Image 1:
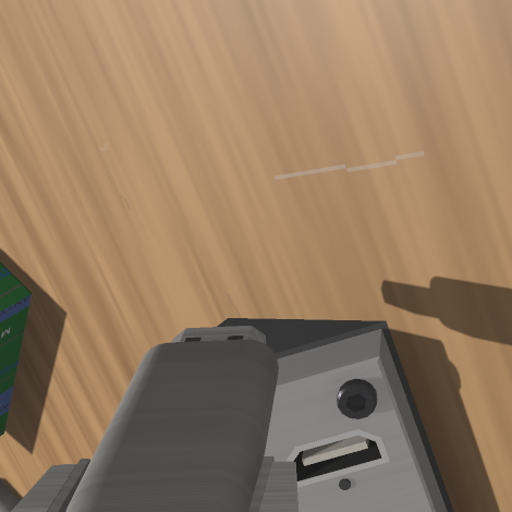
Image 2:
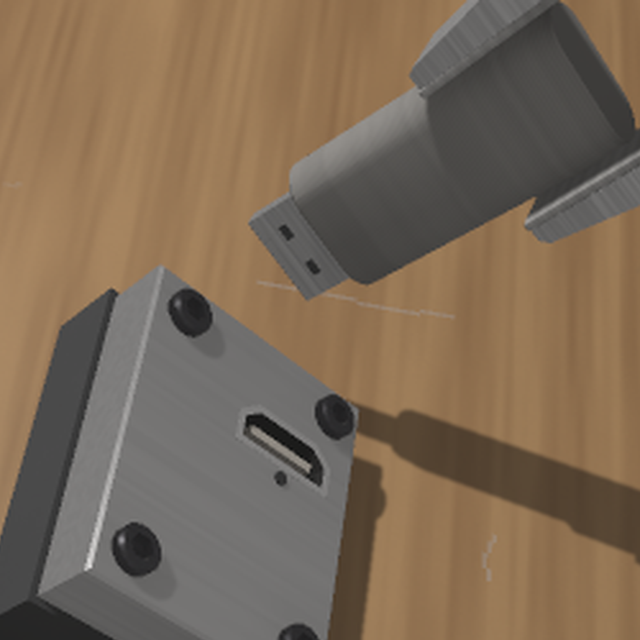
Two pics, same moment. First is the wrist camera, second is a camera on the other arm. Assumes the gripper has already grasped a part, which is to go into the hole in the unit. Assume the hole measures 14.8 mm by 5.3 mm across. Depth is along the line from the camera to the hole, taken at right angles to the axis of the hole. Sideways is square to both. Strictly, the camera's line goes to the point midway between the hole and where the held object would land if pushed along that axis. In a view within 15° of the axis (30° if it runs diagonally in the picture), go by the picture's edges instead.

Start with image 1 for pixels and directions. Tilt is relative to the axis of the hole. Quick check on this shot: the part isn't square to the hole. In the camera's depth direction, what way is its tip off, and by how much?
Away from the camera, 2°
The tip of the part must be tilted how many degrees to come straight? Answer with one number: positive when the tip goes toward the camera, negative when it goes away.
+2°
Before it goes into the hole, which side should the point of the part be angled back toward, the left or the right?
It should be angled back toward the right.
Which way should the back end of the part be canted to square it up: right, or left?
It should be canted left.
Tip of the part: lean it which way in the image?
Right
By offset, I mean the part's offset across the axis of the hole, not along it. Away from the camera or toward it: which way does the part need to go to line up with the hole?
away
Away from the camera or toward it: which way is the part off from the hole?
toward
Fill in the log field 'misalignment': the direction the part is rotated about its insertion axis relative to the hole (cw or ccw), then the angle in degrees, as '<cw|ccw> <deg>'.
cw 17
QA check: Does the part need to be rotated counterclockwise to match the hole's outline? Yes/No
Yes
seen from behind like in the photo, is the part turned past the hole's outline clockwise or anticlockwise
clockwise
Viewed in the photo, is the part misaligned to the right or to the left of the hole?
Left
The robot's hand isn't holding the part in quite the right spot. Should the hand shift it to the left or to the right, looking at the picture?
It should shift it to the right.
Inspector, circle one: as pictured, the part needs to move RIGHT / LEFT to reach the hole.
Right
